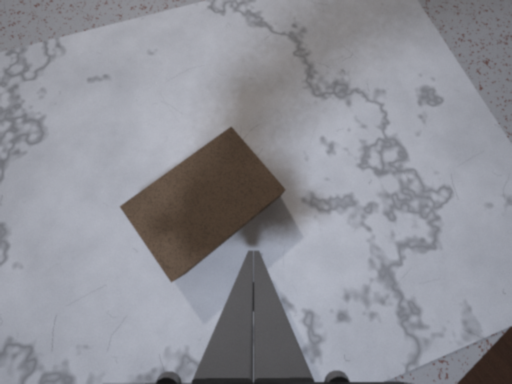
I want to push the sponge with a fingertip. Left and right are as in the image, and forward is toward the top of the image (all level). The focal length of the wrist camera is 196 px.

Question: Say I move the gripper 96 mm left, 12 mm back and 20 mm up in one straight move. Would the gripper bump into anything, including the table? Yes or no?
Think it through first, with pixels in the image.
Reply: Path of the gripper's tip: [253, 255] to [88, 281]
Height above the table: 17 mm to 36 mm
After 31 mm, a finger hits the sponge at [201, 257].
Answer: Yes
